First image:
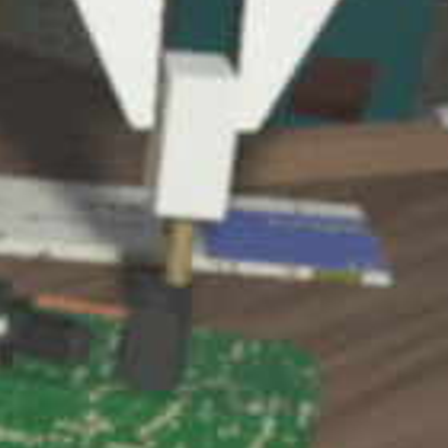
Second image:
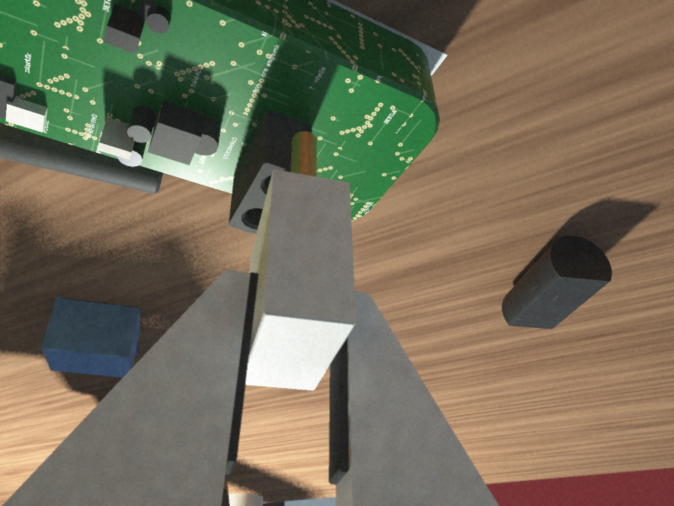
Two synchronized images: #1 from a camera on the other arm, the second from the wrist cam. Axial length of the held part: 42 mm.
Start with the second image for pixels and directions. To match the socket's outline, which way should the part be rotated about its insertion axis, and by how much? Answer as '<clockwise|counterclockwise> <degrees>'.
clockwise 12
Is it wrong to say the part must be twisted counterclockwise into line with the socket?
Yes
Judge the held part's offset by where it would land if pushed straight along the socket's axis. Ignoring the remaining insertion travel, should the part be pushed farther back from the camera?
Yes.
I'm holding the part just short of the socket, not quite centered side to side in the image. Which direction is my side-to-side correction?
Leftward.
